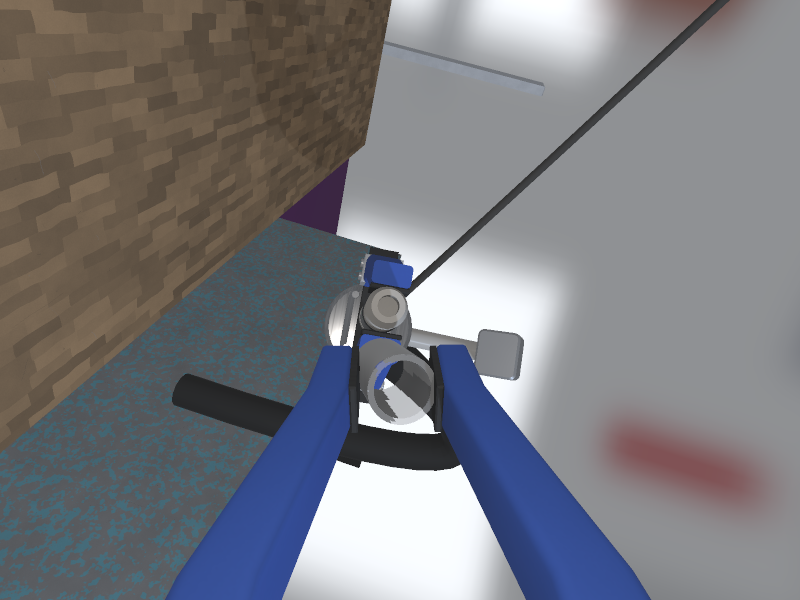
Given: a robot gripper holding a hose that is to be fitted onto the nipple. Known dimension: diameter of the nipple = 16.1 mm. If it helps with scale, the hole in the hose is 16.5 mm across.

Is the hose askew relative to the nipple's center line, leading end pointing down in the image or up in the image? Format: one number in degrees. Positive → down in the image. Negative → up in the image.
-9.3

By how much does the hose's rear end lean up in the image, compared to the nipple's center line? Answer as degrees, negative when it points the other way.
-9.3

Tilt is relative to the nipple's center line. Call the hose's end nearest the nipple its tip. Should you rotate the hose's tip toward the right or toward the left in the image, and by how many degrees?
Toward the right, 5.8°

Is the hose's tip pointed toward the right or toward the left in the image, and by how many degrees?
Toward the left, 5.8°

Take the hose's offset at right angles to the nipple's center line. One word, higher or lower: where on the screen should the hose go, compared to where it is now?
higher

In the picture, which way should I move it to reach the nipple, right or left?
right

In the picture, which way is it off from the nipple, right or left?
left

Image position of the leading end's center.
[380, 366]

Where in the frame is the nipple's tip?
[388, 305]

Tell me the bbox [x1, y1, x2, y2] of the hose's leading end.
[352, 338, 408, 394]

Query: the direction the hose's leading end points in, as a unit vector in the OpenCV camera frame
[-0.19, -0.04, 0.98]

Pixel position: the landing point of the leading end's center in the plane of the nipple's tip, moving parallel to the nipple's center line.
[380, 366]

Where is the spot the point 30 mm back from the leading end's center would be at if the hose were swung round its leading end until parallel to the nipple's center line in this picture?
[389, 369]
